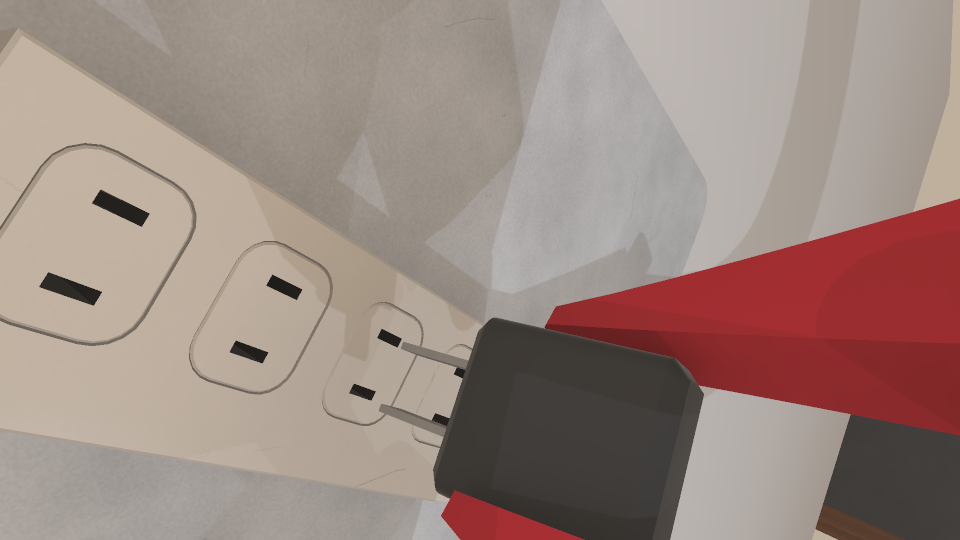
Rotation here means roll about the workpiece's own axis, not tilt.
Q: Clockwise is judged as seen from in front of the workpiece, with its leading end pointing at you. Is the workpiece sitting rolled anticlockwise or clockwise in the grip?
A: Clockwise
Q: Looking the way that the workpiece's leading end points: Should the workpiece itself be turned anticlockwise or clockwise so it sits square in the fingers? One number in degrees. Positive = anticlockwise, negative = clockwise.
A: -22
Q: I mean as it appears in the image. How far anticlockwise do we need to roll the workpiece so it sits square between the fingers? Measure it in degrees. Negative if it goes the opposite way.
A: -22
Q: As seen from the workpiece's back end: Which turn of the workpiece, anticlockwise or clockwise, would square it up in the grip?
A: Clockwise
